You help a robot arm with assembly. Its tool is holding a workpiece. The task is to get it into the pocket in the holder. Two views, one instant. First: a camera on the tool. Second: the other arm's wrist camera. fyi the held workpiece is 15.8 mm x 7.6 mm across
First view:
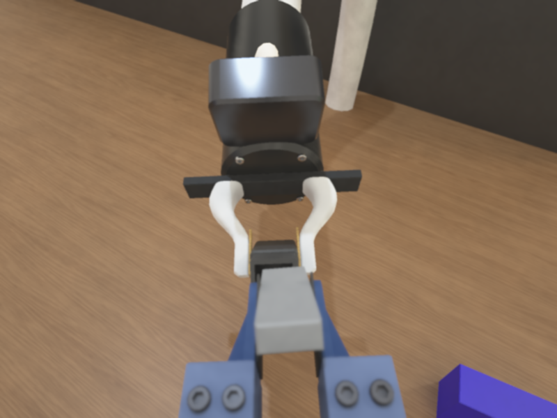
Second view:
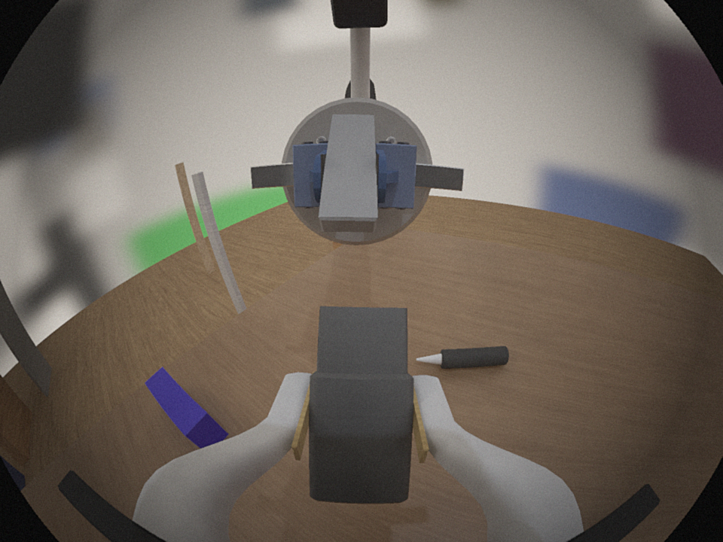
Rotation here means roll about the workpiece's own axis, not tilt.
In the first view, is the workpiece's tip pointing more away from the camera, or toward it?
Away
